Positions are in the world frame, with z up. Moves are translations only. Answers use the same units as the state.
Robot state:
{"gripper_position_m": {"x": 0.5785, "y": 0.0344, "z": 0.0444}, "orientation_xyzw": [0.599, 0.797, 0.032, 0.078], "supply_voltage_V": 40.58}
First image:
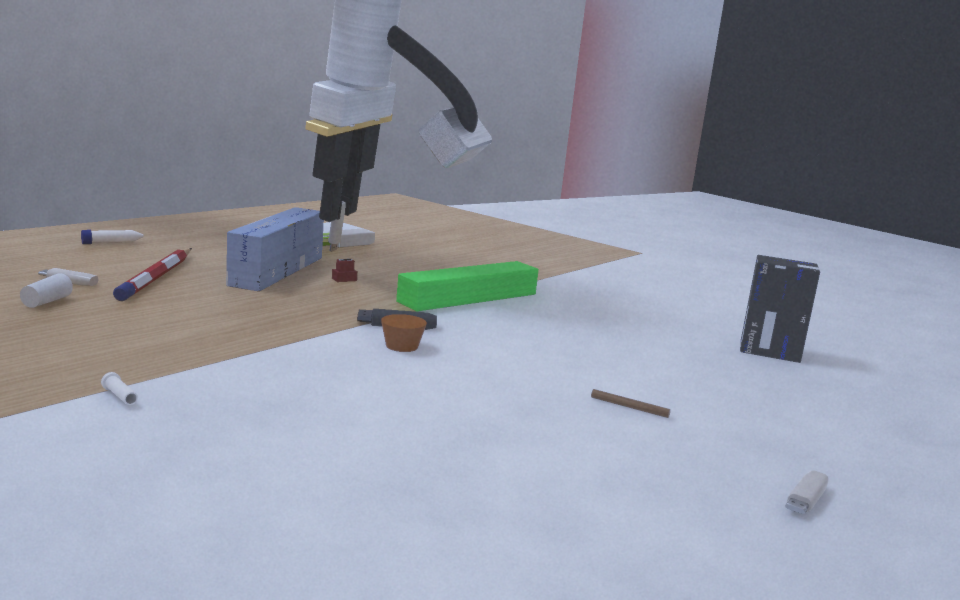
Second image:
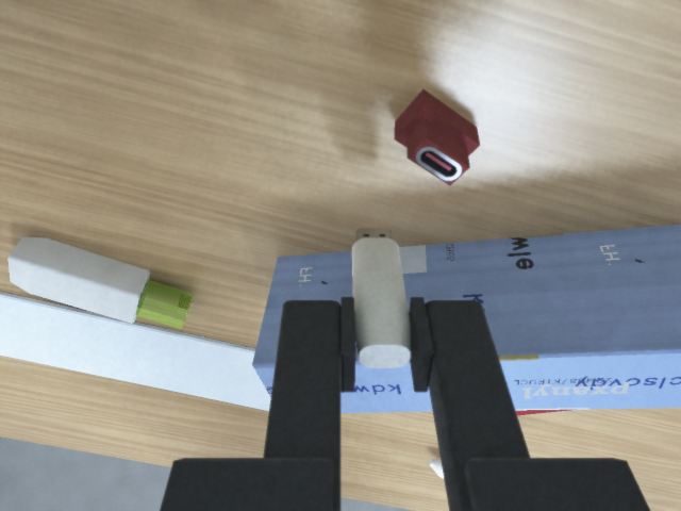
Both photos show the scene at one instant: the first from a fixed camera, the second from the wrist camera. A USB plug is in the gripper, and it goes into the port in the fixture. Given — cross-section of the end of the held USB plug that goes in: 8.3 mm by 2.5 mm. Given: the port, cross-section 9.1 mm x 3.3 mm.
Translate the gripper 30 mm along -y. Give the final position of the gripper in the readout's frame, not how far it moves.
{"x": 0.5785, "y": 0.0044, "z": 0.0444}
